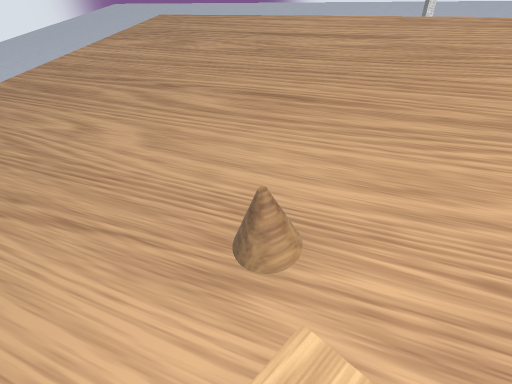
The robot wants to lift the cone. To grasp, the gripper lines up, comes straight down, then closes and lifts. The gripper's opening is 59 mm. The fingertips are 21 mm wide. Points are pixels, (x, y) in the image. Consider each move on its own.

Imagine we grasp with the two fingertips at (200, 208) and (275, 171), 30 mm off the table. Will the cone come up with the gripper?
No.

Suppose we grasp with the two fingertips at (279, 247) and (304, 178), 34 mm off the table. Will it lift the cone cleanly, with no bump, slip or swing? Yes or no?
No

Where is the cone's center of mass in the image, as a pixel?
(266, 230)

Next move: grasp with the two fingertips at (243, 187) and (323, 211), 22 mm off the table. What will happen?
It slips out as the fingers close.

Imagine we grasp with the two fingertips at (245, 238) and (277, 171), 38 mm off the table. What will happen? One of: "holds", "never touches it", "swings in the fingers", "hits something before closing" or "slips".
holds

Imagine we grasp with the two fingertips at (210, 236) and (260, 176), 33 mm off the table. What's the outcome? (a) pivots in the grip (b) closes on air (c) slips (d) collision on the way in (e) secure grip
c

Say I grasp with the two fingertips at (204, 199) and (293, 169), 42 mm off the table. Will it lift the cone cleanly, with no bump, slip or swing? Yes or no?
No

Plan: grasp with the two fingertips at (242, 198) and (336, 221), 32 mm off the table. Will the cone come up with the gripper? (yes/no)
yes

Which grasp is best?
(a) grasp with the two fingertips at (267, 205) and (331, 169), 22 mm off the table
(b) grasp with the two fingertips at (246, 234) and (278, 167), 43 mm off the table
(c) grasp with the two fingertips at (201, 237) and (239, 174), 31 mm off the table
(b)

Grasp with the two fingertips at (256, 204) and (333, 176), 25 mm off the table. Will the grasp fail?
Yes
